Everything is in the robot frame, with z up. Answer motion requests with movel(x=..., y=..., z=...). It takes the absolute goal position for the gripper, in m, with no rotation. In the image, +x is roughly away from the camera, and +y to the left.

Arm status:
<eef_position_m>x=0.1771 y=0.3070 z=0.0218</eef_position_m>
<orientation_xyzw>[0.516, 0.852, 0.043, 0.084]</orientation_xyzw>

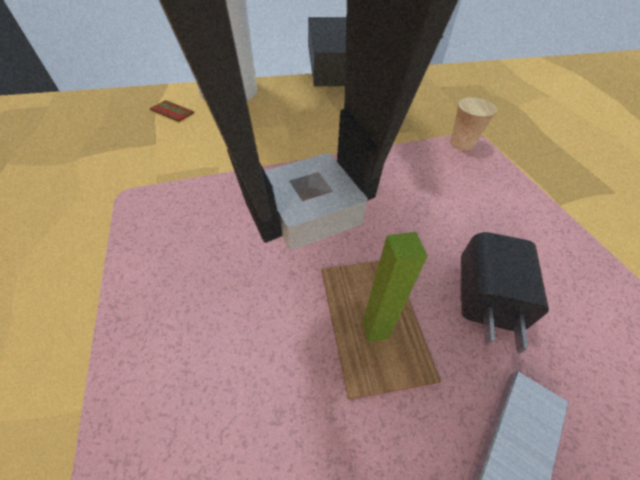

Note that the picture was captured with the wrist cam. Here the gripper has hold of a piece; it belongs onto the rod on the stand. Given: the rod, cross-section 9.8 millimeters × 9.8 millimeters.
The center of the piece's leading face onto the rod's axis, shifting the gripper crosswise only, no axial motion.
movel(x=0.1641, y=0.2772, z=0.0218)

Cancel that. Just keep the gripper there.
movel(x=0.1771, y=0.3070, z=0.0218)
